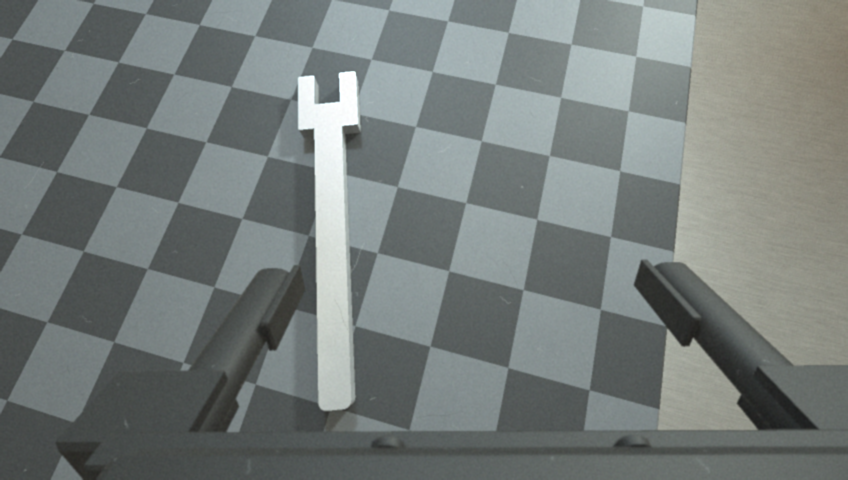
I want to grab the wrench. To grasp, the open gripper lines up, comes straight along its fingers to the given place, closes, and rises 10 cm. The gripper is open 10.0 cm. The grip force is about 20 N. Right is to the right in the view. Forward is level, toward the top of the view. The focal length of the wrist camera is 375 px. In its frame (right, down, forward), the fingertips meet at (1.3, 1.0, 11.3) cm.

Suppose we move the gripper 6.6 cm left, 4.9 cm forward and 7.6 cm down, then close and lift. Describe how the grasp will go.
It's held firmly, and lifts cleanly.

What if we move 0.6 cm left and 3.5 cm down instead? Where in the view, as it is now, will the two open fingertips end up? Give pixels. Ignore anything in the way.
(319, 292) and (575, 288)

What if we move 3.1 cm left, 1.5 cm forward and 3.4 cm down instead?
(258, 255) and (507, 251)

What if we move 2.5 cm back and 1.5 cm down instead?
(312, 360) and (623, 357)
